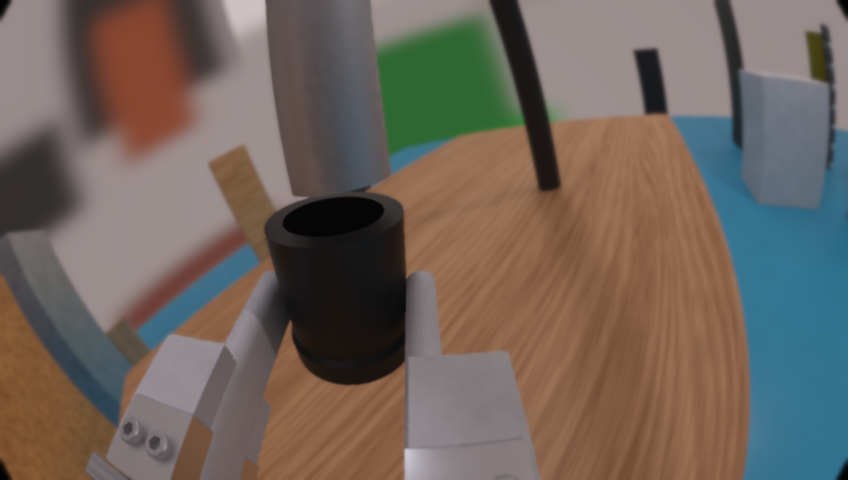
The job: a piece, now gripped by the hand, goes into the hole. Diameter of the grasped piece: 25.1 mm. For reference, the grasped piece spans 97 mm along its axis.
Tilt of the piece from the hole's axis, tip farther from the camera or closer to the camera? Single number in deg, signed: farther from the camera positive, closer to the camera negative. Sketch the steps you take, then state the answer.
Tip at [341, 181]
30 mm back along its center line: [323, 60]
If it were straight, that would be at [333, 57]
The difference has a component of 1.4 px farther from the camera
At about 0.61 px/mm, that's 1.4 / 0.61 = 2.3 mm
Its back end leans asin(2.3 / 30) = 4° that way, so its tip points closer to the camera
Final answer: -4

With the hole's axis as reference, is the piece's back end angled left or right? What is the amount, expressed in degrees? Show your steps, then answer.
Tip at [341, 181]
30 mm back along its center line: [323, 60]
If it were straight, that would be at [333, 57]
The difference has a component of 10.2 px left
At about 4.32 px/mm, that's 10.2 / 4.32 = 2.4 mm
Its back end leans asin(2.4 / 30) = 5° that way, so its tip points right
Final answer: left, 5°

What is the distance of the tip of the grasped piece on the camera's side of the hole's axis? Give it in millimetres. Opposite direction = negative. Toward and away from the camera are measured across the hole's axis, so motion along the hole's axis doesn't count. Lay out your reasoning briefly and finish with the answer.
Tip at [341, 181], hole at [332, 213]
Gap along the axis ≈ 7.1 mm
Pushed straight in, it lands at [344, 208]
Its miss has a component of 3.5 px farther from the camera
Scale that way ≈ 1.4 px/mm
Offset = 3.5 / 1.4 = 2.5 mm
Final answer: -2.5

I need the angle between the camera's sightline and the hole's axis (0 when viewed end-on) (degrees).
69°

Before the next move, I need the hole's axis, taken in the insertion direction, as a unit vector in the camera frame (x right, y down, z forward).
[0.01, 0.89, 0.46]
